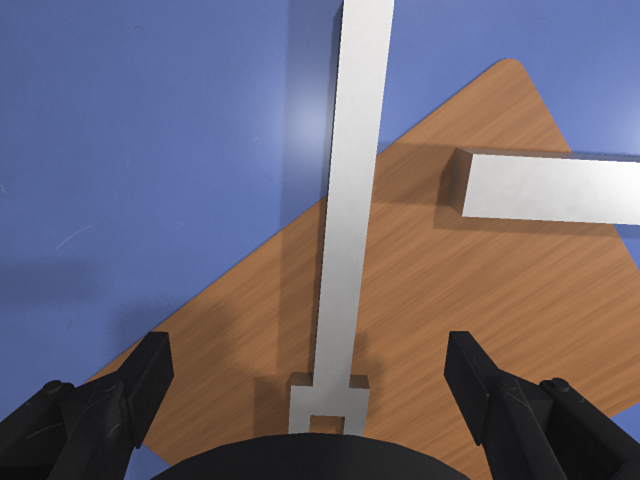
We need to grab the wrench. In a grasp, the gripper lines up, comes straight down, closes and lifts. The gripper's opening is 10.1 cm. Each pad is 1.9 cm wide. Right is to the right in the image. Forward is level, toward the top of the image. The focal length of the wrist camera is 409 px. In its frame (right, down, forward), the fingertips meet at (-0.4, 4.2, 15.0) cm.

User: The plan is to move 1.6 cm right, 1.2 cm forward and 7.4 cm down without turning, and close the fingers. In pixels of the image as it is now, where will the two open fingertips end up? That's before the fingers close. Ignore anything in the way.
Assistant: (245, 250) and (436, 250)

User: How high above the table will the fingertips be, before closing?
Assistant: 0.8 cm

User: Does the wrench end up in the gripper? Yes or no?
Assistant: Yes
